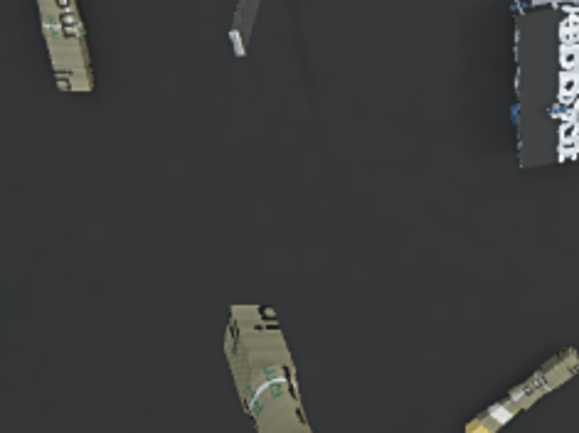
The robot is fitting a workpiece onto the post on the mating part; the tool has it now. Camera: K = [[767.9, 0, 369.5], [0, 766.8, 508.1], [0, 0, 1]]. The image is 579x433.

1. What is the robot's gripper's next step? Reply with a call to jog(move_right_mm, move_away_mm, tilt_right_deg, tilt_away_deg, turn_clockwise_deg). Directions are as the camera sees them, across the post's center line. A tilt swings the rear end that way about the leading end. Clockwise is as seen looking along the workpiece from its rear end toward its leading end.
jog(-15.8, -29.6, -21, -5, -27)

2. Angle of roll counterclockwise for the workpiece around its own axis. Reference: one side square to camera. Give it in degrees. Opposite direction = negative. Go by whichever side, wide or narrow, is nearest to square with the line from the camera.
-22

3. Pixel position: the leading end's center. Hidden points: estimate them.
[247, 326]

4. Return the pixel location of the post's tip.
[236, 44]

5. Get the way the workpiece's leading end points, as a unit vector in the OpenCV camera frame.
[-0.32, -0.82, 0.48]

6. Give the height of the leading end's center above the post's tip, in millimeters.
71 mm

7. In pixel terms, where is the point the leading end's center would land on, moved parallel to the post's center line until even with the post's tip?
[271, 177]
